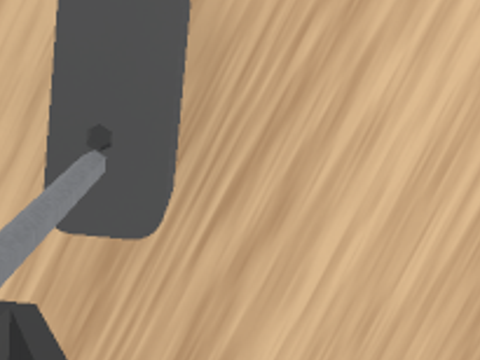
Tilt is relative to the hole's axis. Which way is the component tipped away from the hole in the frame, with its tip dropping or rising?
dropping
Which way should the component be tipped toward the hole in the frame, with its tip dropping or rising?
rising
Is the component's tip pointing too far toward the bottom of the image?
Yes
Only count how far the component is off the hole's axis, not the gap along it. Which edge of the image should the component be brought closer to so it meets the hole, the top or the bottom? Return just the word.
top
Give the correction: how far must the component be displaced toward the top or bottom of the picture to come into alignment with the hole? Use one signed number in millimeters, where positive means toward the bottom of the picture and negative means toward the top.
-2 mm
